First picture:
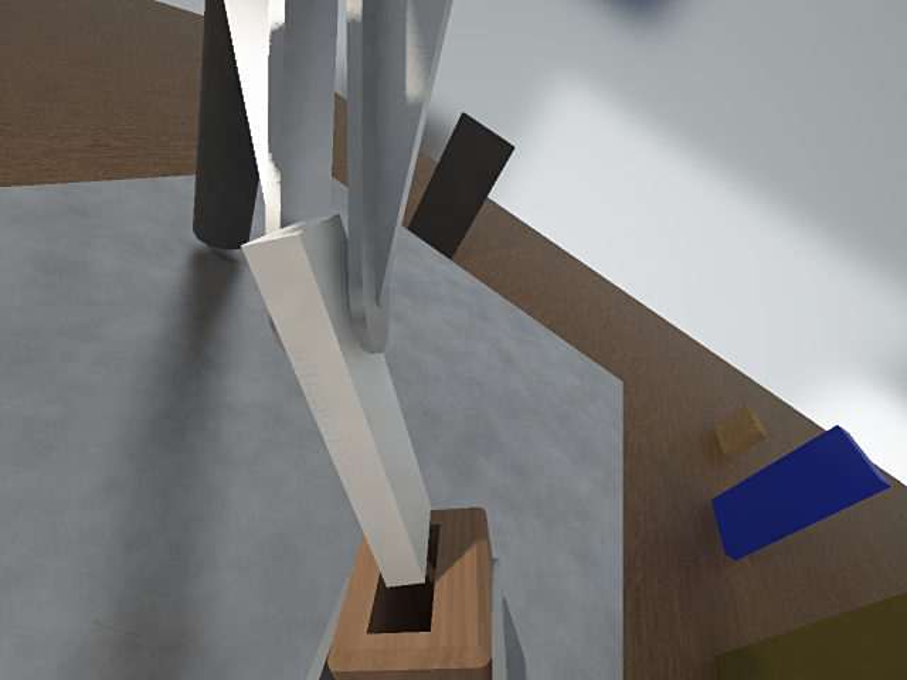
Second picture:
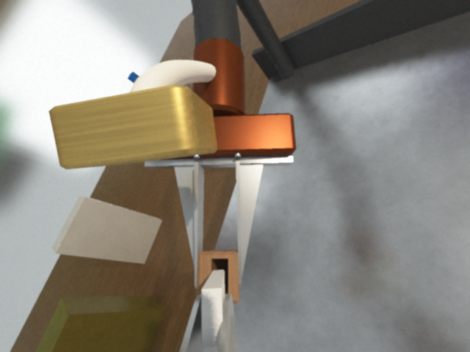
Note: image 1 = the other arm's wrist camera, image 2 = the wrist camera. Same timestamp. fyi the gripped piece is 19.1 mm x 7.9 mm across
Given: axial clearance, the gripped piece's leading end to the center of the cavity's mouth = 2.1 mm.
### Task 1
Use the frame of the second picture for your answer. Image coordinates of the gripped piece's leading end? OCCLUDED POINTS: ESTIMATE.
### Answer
(218, 284)
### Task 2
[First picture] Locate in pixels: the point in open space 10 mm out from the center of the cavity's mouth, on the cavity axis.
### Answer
(398, 540)
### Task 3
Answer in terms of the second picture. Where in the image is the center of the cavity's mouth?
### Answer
(219, 275)
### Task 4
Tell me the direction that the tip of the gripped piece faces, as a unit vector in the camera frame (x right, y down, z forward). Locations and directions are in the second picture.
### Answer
[-0.04, 0.33, 0.94]
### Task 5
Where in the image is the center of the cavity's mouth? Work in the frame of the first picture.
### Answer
(407, 572)
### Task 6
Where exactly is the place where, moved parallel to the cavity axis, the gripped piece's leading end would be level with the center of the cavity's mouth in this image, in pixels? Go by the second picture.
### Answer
(219, 284)
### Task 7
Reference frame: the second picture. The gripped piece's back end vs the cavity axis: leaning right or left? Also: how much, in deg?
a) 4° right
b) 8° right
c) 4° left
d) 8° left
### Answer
a
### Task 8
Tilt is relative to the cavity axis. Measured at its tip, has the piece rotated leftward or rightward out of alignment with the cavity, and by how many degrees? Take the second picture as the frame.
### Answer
Leftward, 4°
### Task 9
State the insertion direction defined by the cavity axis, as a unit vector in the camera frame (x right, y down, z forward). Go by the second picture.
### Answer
[0.03, 0.32, 0.95]
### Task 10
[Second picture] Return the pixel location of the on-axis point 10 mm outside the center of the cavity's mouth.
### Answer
(218, 277)
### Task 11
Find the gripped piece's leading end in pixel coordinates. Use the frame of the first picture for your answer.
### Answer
(411, 543)
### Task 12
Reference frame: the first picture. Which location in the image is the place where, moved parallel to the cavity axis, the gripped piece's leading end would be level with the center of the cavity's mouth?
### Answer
(412, 549)
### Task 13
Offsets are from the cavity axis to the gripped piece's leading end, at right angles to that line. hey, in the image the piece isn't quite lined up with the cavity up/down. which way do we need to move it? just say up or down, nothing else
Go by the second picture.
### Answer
up
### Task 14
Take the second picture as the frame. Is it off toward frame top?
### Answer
No
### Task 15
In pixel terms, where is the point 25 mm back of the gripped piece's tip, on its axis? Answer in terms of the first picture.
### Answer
(380, 457)
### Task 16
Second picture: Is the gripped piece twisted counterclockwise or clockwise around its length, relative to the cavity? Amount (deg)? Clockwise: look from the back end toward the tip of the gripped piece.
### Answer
2° counterclockwise
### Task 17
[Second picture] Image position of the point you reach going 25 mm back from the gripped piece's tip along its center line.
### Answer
(217, 292)
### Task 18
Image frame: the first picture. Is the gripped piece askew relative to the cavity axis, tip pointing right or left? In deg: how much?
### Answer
3° right
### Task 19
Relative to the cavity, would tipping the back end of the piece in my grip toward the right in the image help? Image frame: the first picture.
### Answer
Yes
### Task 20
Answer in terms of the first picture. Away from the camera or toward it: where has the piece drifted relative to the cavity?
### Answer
Away from it
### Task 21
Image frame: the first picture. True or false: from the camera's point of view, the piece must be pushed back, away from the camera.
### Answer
False
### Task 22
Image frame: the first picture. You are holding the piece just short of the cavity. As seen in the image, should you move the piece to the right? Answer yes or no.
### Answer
No
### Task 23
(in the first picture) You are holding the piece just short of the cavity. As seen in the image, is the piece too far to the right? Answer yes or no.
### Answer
Yes
